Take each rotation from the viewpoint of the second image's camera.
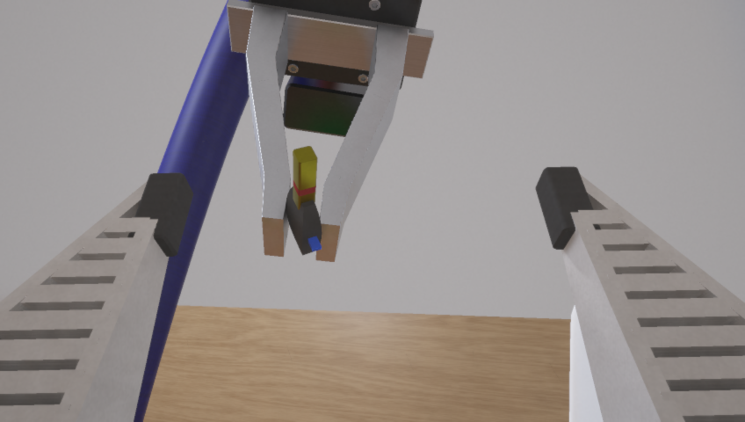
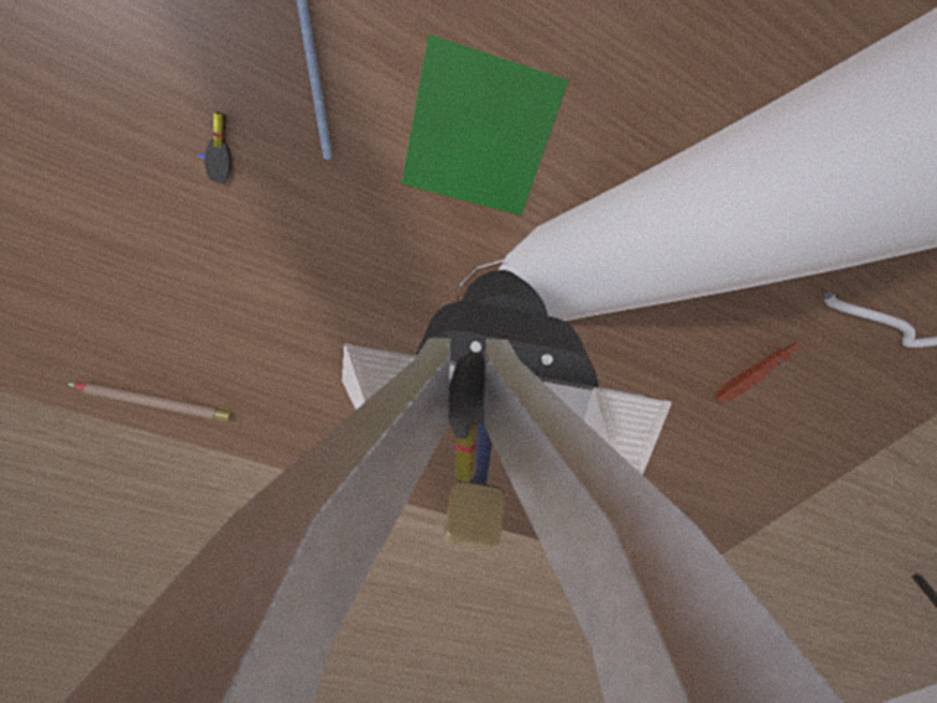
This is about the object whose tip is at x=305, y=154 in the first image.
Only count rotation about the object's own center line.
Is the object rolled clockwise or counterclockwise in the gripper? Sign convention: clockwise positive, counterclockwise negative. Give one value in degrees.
27.7
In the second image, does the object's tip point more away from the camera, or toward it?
Away
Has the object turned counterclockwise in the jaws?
No
